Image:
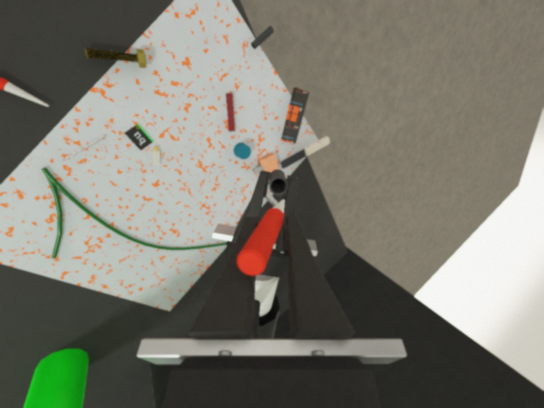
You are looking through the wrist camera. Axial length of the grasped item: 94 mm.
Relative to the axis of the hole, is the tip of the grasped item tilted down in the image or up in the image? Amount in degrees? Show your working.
Tip at [283, 200]
50 mm back along its center line: [271, 224]
If it were straight, that would be at [287, 224]
The difference has a component of 0.0 px up in the image
At about 1.62 px/mm, that's 0.0 / 1.62 = 0.0 mm
Its back end leans asin(0.0 / 50) = 0° that way
Answer: 0°
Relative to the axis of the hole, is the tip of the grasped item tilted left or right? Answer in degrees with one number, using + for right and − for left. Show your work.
Tip at [283, 200]
50 mm back along its center line: [271, 224]
If it were straight, that would be at [287, 224]
The difference has a component of 15.8 px left
At about 1.74 px/mm, that's 15.8 / 1.74 = 9.1 mm
Its back end leans asin(9.1 / 50) = 10° that way, so its tip points right
Answer: 10
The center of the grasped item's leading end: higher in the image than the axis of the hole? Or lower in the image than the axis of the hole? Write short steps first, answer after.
Tip at [283, 200], hole at [278, 186]
Gap along the axis ≈ 1.9 mm
Pushed straight in, it lands at [283, 200]
Its miss has a component of 14.0 px down in the image
Scale that way ≈ 1.24 px/mm
Offset = 14.0 / 1.24 = 11.3 mm
Answer: Lower
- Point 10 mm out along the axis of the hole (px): [278, 189]
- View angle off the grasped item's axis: 18°
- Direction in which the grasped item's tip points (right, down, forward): [0.19, -0.28, 0.94]
